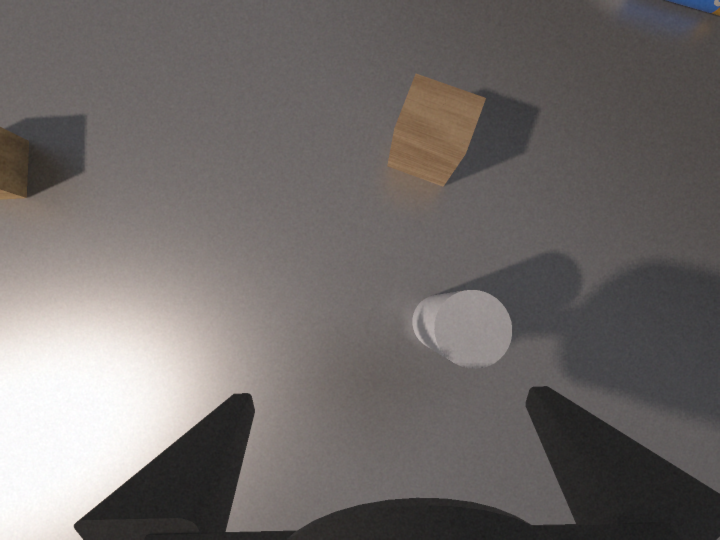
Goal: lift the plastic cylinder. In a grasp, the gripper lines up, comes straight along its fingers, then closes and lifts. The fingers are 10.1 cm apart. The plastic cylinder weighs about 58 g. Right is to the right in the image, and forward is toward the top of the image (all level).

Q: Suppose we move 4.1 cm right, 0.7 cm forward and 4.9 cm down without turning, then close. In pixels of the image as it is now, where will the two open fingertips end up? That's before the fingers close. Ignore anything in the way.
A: [362, 362] and [560, 357]

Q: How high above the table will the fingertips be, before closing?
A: 4.4 cm

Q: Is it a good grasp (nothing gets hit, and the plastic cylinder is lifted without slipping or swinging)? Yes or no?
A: No
